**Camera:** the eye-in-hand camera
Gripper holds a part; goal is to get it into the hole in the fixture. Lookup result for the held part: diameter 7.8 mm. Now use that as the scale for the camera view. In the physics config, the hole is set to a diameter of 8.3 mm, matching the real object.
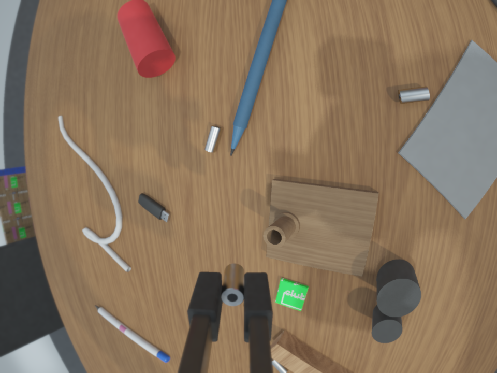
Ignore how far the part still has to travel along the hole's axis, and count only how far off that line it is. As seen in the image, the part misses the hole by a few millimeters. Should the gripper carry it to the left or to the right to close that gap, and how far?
To the right, 1.3 mm

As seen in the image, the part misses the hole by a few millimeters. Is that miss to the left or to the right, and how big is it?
To the left, 1.3 mm

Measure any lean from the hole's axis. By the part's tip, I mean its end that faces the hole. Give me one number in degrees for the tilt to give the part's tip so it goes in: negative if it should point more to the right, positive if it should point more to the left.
-26°

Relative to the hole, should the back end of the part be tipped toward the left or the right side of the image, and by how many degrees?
Toward the left side, 26 degrees
